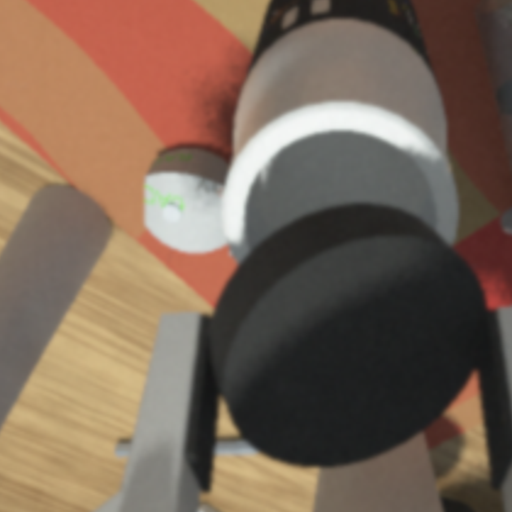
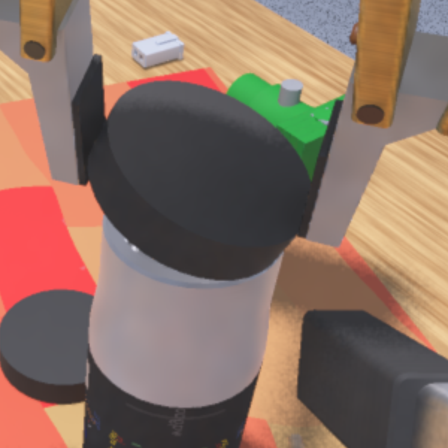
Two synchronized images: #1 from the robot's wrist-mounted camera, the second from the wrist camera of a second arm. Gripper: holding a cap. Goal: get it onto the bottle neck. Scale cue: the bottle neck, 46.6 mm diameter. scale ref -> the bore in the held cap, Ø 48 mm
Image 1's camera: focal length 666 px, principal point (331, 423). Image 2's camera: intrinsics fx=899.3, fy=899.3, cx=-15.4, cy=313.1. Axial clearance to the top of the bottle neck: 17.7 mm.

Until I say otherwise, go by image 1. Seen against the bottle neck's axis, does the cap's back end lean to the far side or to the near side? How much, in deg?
near side, 1°
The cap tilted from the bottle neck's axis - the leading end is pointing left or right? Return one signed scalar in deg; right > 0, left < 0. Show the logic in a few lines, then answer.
Leading end at (338, 328)
10 mm back along its center line: (357, 359)
If it were straight, that would be at (338, 362)
The difference has a component of 19.4 px right
At about 5.53 px/mm, that's 19.4 / 5.53 = 3.5 mm
Its back end leans asin(3.5 / 10) = 20° that way, so its leading end points left
So: -20
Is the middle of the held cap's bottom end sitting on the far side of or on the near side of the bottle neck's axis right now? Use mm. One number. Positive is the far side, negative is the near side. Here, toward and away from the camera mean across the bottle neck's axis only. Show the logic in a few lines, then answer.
Image 1: leading end at (338, 328), bottle neck at (339, 227)
Image 2: leading end at (187, 194), bottle neck at (193, 222)
Let g be the gap along the axis, d the offset away from image 1's camera, and s the offset to the right in image 1
s ≈ -0.2 mm
In image 1 it looks 18.6 mm out along the axis: 0.48 g + 0.88 d = 18.6
In image 2 it looks 6.3 mm out along the axis: 0.77 g - 0.63 d - 0.12 s = 6.3
Solving: g = 17.6 mm, d = 11.5 mm
So: 11.5
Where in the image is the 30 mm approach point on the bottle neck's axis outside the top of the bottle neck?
(339, 317)
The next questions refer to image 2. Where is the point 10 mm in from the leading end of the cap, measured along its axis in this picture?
(207, 165)
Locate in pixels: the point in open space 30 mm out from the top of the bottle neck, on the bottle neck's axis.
(209, 124)
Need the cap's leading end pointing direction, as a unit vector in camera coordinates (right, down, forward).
[-0.28, 0.56, 0.78]
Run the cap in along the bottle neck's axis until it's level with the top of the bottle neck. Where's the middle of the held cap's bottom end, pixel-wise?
(179, 250)
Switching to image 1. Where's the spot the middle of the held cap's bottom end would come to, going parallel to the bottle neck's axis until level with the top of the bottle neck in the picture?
(338, 277)
